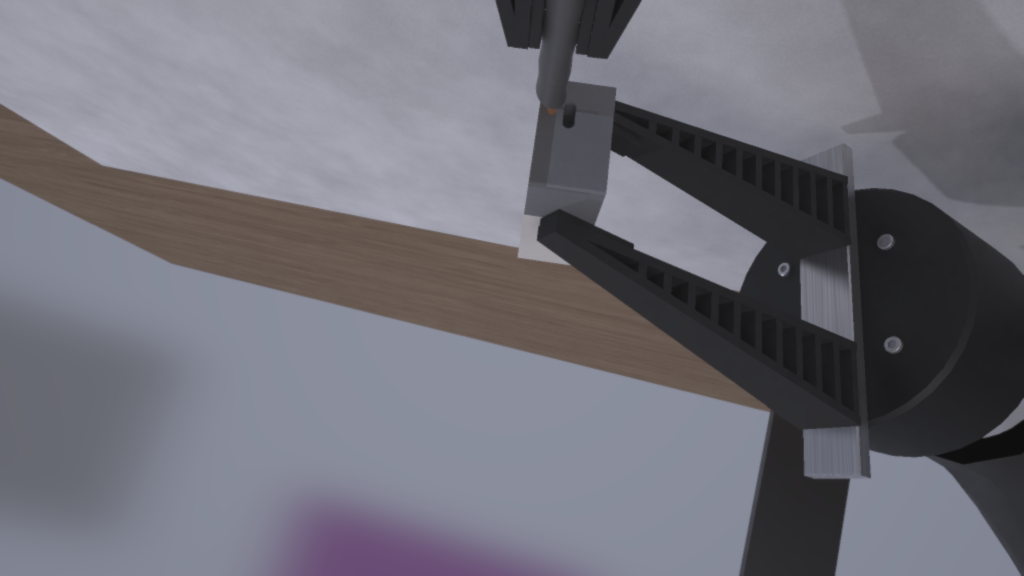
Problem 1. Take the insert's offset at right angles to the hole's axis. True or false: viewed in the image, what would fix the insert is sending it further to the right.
True
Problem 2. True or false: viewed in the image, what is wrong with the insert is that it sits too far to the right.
False
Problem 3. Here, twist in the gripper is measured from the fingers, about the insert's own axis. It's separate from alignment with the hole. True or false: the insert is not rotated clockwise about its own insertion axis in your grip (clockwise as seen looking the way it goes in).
True
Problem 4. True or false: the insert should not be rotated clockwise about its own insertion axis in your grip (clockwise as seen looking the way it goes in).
False
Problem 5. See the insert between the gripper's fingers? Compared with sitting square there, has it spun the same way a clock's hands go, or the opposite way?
It has spun the opposite way to a clock's hands, by 22°.
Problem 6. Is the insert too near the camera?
No
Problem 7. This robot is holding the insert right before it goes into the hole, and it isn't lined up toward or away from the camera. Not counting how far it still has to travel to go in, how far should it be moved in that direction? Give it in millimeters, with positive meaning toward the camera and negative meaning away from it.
+2.0 mm
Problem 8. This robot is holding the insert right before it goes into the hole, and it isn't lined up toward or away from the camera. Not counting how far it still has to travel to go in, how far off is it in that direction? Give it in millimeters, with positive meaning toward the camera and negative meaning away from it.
-2.0 mm
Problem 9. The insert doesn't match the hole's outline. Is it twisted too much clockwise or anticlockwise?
anticlockwise
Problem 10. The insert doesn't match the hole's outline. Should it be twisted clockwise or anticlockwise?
clockwise
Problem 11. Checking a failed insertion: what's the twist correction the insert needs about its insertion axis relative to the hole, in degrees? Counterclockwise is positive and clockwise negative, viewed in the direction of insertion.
-22°
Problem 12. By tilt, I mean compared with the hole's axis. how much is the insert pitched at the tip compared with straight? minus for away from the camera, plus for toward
-8°
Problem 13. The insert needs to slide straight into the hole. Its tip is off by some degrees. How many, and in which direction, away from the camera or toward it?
8 degrees, away from the camera.
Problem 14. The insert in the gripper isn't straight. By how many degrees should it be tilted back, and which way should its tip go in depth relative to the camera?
8°, tip toward the camera
